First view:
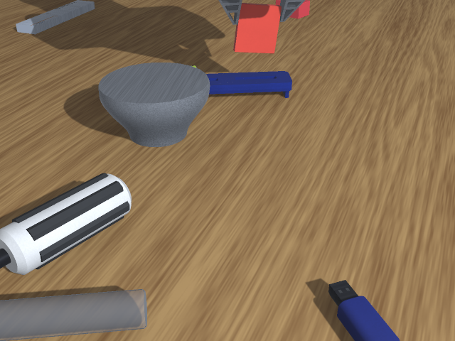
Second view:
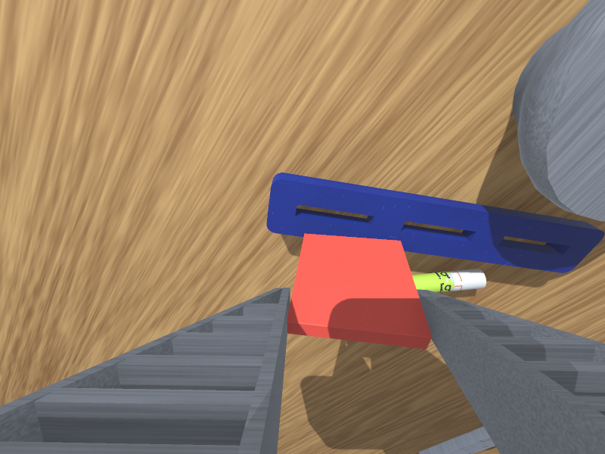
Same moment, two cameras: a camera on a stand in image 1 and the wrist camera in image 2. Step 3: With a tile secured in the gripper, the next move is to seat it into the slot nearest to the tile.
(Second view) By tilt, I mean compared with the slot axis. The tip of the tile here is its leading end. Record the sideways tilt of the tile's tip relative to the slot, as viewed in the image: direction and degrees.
Right, 7°

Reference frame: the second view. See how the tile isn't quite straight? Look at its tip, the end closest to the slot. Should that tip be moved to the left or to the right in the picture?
Left

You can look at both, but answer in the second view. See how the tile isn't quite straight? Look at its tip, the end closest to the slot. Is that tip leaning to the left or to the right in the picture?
Right

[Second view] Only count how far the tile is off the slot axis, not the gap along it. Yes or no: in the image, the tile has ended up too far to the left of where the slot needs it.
No

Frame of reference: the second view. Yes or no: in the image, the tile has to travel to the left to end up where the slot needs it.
Yes

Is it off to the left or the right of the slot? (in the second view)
right

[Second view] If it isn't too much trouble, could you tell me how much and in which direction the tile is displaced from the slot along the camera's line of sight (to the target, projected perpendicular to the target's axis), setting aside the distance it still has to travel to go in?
2 mm toward the camera

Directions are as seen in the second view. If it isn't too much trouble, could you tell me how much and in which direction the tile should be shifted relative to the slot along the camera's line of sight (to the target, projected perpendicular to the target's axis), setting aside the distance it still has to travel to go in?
2 mm away from the camera

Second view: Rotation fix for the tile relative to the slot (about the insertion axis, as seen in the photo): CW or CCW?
CW

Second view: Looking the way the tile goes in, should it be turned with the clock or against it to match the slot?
With it
